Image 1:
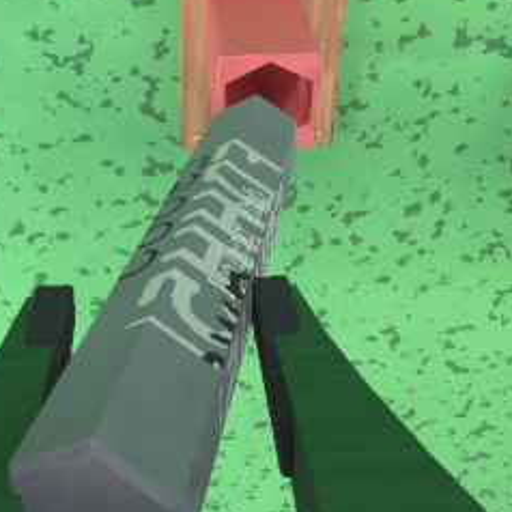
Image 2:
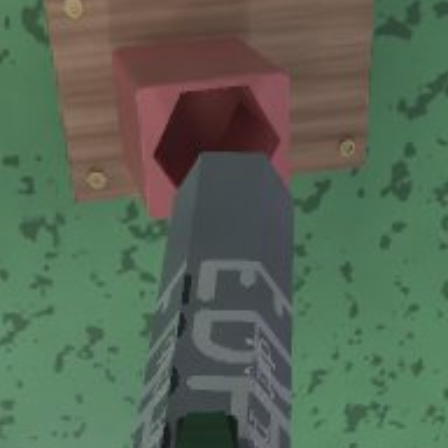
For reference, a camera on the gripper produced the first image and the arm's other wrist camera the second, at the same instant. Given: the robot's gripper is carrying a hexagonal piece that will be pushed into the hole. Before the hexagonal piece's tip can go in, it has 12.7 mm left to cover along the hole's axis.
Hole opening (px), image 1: [268, 103]

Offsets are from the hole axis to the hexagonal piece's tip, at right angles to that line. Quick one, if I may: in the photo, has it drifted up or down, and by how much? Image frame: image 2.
Down, 4.6 mm

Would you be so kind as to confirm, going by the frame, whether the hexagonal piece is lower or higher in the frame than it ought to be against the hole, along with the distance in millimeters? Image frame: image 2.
Lower, 4.6 mm
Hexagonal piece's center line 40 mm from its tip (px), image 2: [219, 360]
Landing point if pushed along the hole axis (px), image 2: [217, 172]
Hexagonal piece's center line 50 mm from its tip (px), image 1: [212, 241]
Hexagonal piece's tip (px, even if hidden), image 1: [256, 137]

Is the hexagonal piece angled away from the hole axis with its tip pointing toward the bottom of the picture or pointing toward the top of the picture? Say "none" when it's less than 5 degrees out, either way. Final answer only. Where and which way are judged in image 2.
Up

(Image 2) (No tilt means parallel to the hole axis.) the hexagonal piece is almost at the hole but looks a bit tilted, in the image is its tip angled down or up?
its tip is angled up.

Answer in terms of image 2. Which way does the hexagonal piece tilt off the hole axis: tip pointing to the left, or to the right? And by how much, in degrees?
Right, 16.4 degrees

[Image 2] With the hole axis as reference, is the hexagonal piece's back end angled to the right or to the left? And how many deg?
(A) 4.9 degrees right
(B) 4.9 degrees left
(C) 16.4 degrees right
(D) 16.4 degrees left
D
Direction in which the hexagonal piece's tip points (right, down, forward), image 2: [0.07, -0.77, 0.64]
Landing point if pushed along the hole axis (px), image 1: [249, 103]
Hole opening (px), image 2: [217, 148]
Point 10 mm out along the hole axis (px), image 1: [274, 129]
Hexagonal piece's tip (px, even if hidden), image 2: [234, 194]
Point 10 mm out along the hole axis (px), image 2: [230, 164]

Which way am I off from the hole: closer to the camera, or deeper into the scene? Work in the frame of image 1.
Closer to the camera.

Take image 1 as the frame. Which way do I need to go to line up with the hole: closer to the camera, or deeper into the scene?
Deeper into the scene.

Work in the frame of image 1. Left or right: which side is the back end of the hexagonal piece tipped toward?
Left
